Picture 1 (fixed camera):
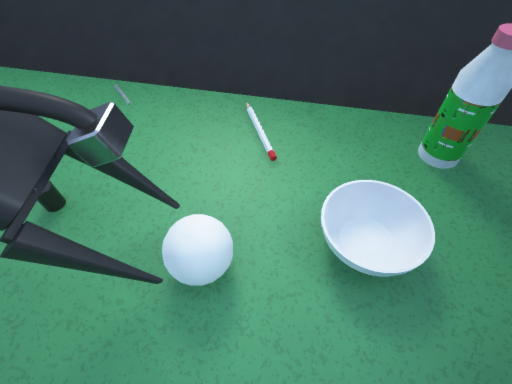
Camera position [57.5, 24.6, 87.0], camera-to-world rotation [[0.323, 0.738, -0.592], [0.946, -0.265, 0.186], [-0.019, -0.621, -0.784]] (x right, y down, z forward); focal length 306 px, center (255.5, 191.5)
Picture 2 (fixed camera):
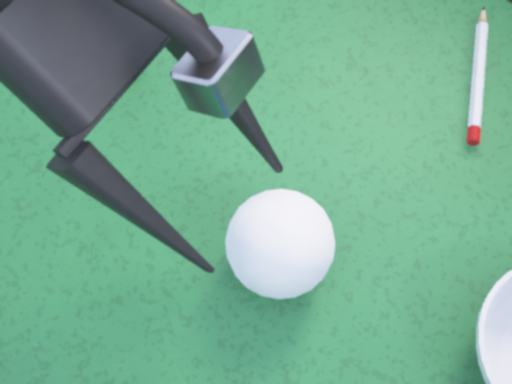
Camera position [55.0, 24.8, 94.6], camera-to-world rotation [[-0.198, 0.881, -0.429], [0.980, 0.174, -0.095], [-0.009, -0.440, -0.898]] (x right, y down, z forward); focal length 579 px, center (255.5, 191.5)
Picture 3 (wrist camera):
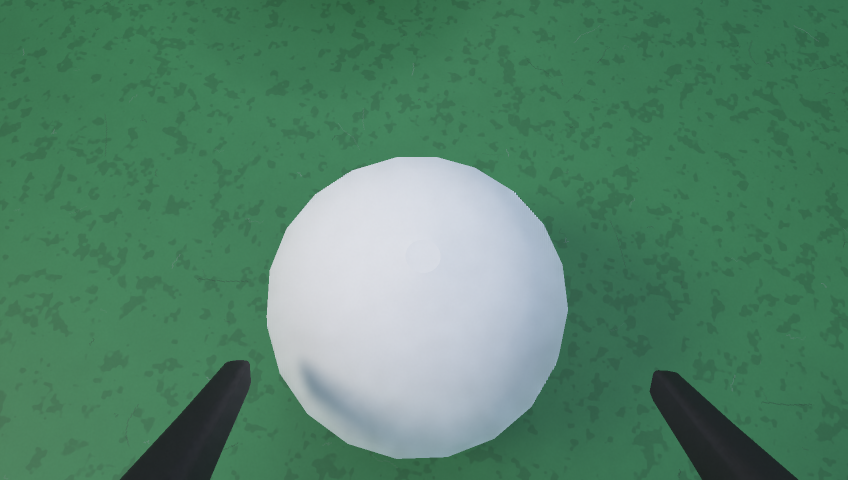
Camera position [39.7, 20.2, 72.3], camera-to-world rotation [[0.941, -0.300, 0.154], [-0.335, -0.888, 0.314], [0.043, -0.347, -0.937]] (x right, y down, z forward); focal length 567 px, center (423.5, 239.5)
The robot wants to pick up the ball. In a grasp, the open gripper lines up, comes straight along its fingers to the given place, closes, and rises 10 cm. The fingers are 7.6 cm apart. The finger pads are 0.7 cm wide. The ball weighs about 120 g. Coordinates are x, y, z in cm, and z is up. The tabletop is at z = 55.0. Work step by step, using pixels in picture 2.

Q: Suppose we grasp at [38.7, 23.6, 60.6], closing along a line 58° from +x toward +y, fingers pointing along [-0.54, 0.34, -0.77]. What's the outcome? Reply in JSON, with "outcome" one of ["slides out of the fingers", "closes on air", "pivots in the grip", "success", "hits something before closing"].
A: Open fingertips: [249, 162] and [336, 235]
Their height above the table: 5.6 cm
Way in: clear.
The fingers overlap it by 2.3 cm from their tips.
They meet a corner or a slope.
That's too steep for friction to hold.
Answer: {"outcome": "slides out of the fingers"}
